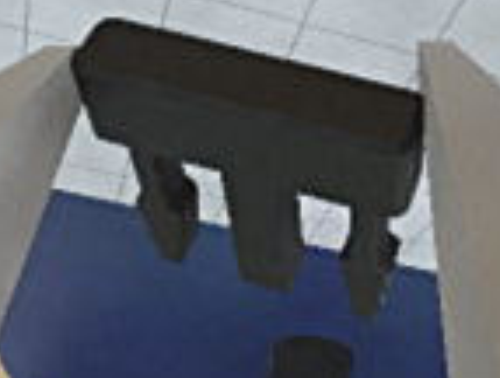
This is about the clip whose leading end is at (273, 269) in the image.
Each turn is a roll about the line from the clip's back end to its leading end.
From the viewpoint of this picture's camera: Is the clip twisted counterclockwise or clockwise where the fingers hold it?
Clockwise

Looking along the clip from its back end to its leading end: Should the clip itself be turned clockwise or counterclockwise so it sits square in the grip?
Counterclockwise
